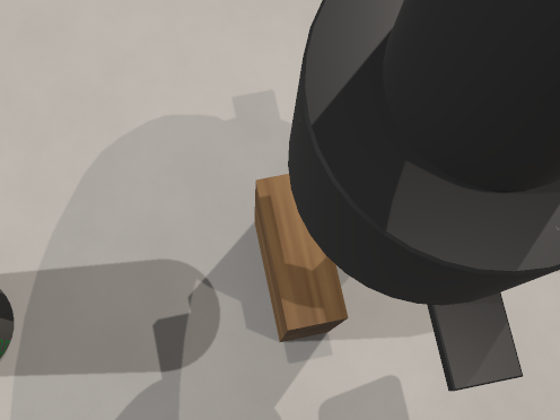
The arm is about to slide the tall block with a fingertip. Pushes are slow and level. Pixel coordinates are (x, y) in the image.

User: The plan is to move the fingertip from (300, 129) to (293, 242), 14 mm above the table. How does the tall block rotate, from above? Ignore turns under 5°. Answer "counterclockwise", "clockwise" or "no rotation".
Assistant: no rotation

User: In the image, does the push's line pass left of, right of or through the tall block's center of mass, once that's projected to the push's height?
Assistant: Through it

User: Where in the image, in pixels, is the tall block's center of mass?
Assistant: (295, 263)

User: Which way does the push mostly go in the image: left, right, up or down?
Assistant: down
